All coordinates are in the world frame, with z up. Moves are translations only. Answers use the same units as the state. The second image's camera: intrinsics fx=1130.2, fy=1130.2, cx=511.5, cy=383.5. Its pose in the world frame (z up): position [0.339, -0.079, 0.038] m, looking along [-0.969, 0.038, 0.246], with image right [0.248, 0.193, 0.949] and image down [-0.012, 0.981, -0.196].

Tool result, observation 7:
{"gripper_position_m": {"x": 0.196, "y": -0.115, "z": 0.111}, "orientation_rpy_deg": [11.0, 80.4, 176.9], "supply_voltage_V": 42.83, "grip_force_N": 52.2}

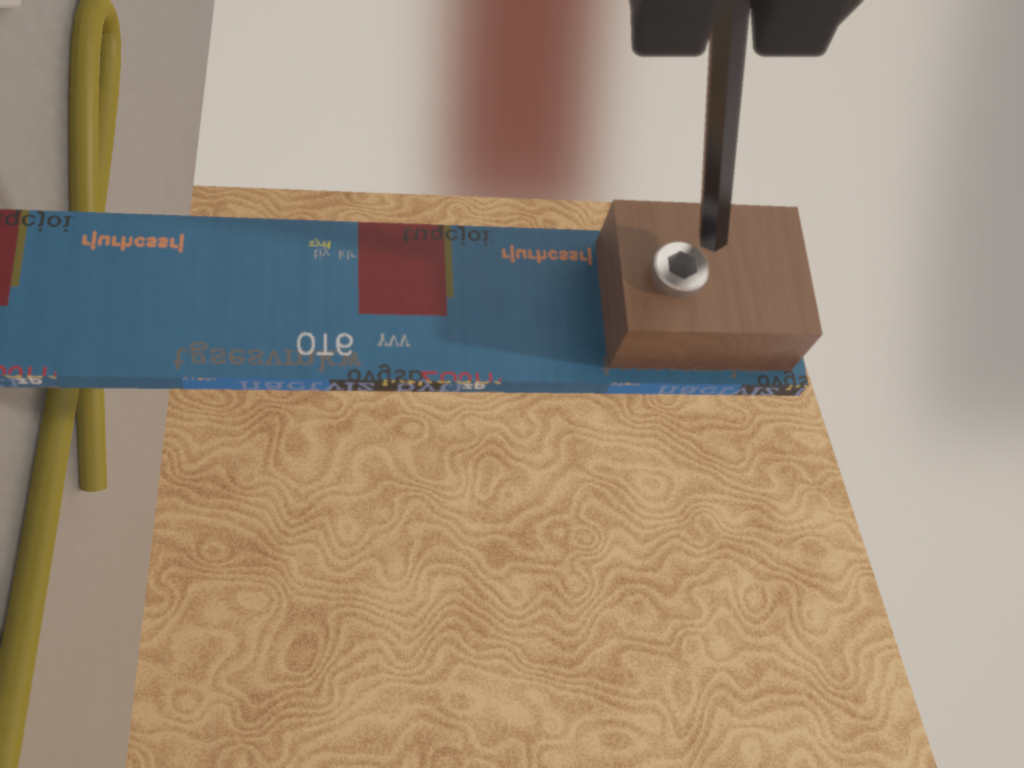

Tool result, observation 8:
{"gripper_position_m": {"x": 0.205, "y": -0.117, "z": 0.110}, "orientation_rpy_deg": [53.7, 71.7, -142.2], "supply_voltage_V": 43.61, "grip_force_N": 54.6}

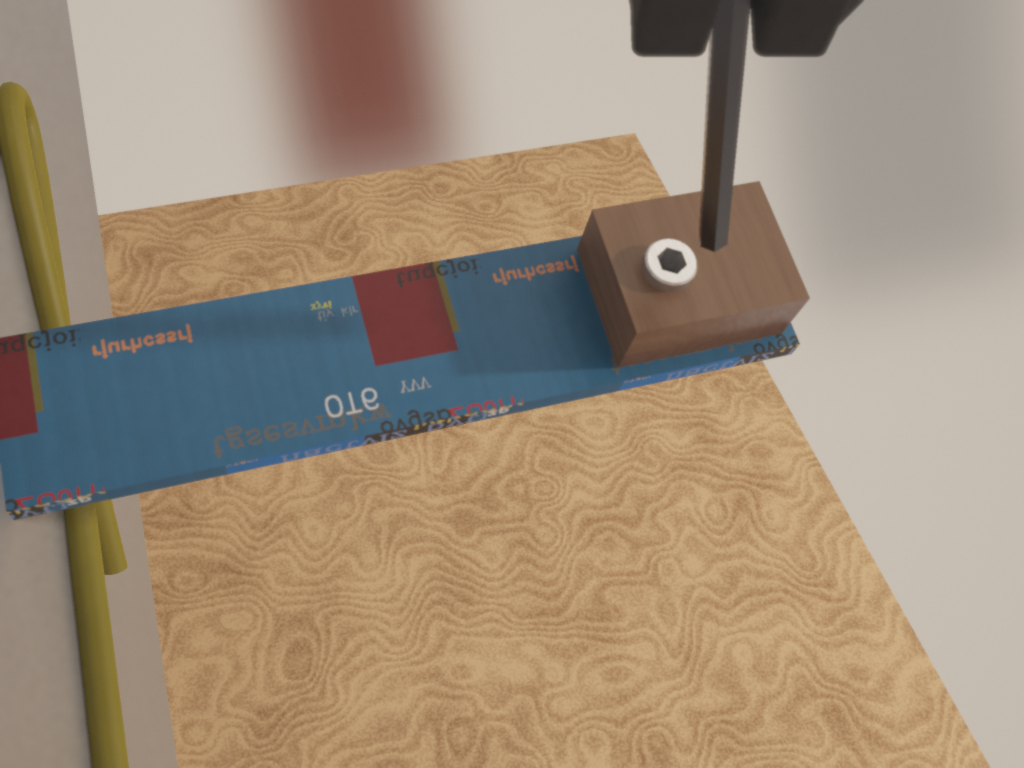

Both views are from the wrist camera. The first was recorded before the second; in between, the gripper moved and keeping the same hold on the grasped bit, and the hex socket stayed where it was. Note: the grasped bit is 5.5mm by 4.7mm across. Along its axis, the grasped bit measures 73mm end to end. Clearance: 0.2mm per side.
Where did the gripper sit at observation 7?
{"x": 0.196, "y": -0.115, "z": 0.111}
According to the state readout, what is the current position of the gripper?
{"x": 0.205, "y": -0.117, "z": 0.110}
